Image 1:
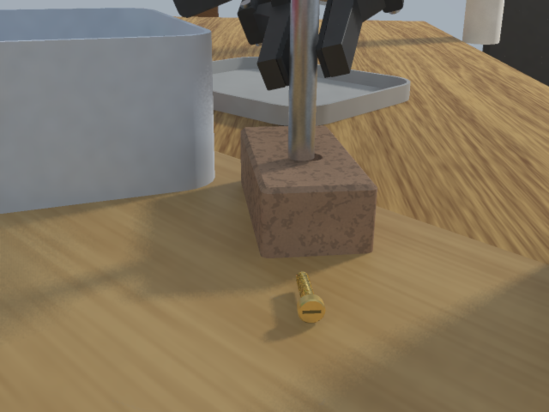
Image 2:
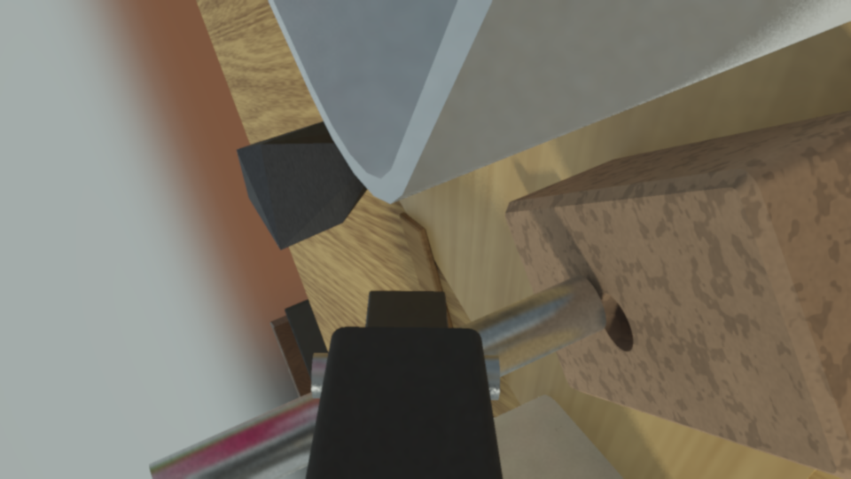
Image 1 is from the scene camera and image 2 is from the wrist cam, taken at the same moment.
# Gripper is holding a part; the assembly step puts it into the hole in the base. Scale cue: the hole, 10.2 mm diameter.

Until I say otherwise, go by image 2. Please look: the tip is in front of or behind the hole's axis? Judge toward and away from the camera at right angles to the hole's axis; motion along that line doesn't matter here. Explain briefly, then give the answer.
Image 2: tip at (589, 302), hole at (614, 322)
Image 1: tip at (300, 156), hole at (308, 156)
Let g be the gap along the axis, d the offset away from image 2's camera, and s the offset downward in image 2
s ≈ -4.5 mm
In image 2 it looks 2.3 mm out along the axis: 0.92 g + 0.38 d + 0.01 s = 2.3
In image 1 it looks -0.1 mm out along the axis: 0.96 g - 0.27 d + 0.12 s = -0.1
Solving: g = 1.3 mm, d = 3.0 mm
Answer: behind
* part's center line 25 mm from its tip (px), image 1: (302, 88)
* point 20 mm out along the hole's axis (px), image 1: (310, 103)
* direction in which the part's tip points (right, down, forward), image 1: [-0.02, 0.93, 0.36]
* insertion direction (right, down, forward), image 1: [-0.02, 0.93, 0.36]
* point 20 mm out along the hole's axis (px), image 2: (504, 372)
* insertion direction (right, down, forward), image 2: [0.90, -0.37, 0.25]
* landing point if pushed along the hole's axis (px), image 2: (596, 299)
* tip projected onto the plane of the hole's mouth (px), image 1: (300, 160)
